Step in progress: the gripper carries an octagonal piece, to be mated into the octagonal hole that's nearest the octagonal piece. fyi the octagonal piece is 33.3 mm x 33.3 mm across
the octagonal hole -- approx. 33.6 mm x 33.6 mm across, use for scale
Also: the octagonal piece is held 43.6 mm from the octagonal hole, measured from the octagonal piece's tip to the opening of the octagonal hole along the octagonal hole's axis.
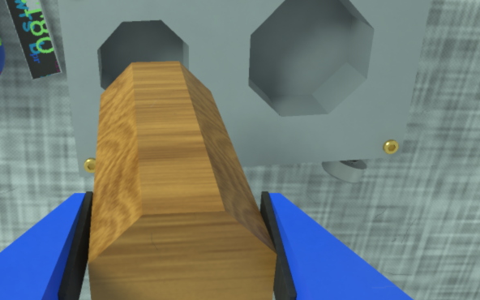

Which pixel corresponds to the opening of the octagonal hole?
(144, 66)

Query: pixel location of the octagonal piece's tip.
(156, 114)

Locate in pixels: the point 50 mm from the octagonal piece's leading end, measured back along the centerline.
(169, 197)

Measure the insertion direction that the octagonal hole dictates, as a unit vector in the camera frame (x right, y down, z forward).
[-0.09, -0.49, 0.87]

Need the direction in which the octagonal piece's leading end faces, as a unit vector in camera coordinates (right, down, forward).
[-0.09, -0.49, 0.87]

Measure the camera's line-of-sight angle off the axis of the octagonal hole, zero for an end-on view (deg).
18 degrees

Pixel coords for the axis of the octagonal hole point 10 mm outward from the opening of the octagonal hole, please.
(145, 75)

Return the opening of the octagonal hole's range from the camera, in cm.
21.5 cm

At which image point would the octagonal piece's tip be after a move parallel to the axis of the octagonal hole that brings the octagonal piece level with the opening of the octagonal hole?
(149, 69)

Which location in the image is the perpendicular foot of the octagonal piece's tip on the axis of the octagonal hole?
(149, 110)

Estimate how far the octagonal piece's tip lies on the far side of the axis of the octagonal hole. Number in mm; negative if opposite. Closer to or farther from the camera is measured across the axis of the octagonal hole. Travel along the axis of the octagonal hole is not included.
+1.5

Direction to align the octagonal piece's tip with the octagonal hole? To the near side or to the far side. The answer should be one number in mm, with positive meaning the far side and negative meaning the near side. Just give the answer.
-1.5
